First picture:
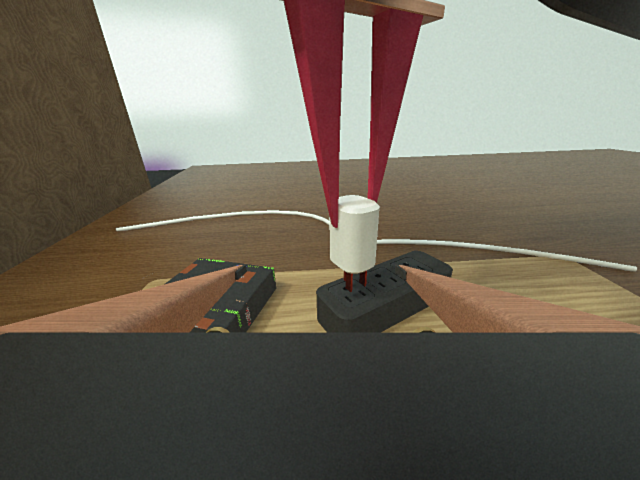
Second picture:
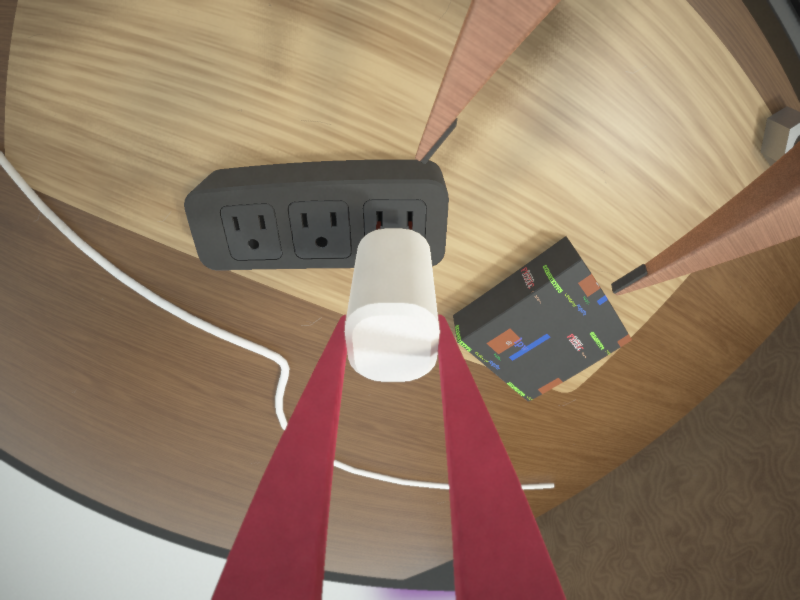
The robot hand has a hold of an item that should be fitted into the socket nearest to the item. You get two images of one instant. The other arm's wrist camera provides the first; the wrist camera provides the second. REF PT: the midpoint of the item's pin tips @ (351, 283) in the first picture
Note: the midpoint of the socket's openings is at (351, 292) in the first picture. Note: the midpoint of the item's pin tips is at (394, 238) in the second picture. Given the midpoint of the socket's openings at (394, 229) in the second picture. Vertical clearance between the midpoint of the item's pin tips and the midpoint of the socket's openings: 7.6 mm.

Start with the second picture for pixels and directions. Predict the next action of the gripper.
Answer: It's lined up and straight, so guide it straight in.

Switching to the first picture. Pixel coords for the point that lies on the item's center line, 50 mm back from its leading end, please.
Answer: (353, 221)

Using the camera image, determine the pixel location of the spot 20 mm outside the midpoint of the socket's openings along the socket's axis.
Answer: (351, 269)

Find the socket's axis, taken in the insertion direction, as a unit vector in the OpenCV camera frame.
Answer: [0.02, 0.90, 0.44]

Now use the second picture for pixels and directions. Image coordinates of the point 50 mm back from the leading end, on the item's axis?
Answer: (392, 319)

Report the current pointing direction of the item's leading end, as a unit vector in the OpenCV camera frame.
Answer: [0.00, -0.62, 0.78]

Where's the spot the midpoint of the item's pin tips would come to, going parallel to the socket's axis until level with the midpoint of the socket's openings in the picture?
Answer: (394, 230)

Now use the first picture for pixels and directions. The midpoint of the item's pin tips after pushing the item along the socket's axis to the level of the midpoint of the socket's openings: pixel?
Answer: (351, 292)
